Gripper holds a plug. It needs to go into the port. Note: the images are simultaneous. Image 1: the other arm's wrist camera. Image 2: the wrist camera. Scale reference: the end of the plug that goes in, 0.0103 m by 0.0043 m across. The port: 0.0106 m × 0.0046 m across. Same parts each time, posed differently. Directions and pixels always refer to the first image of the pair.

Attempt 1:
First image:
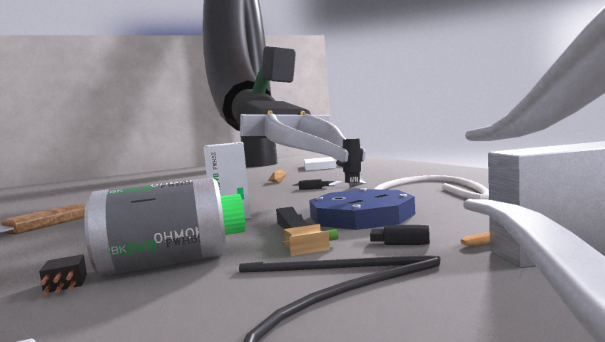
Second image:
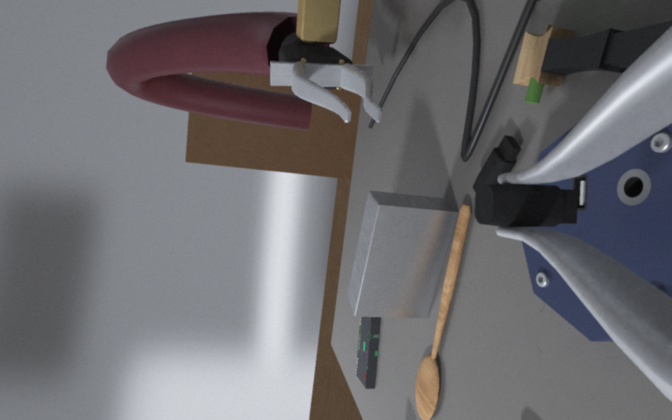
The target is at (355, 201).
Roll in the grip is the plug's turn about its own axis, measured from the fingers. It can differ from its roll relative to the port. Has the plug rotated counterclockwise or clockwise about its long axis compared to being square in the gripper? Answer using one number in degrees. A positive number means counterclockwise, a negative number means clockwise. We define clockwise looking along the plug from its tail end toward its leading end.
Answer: 0

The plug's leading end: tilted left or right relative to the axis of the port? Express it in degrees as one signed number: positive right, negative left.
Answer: -2
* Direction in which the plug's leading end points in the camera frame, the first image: [0.04, 1.00, 0.07]

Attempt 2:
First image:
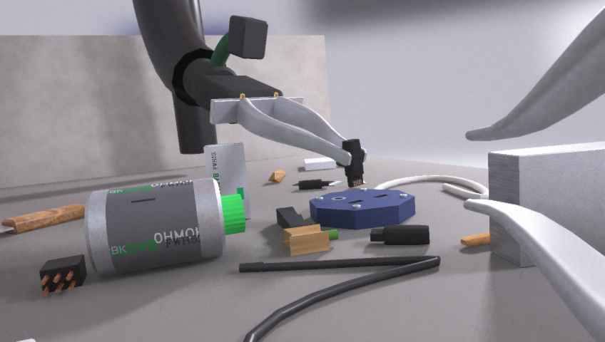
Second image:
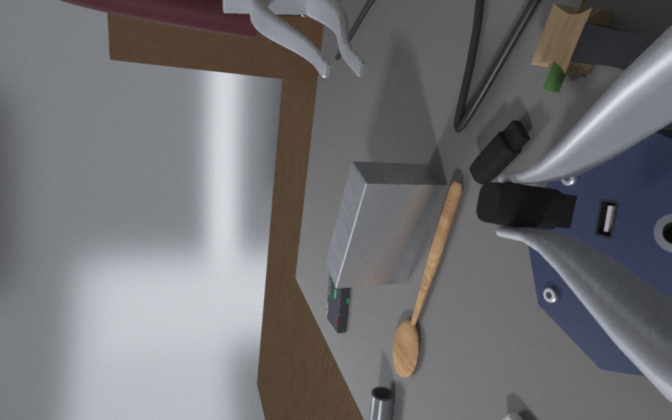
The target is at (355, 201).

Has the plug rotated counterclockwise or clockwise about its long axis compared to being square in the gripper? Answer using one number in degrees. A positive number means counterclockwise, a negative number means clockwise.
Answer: -9

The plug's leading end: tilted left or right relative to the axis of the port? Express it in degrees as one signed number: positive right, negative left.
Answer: 3
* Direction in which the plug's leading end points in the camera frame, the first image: [0.14, 0.97, 0.20]
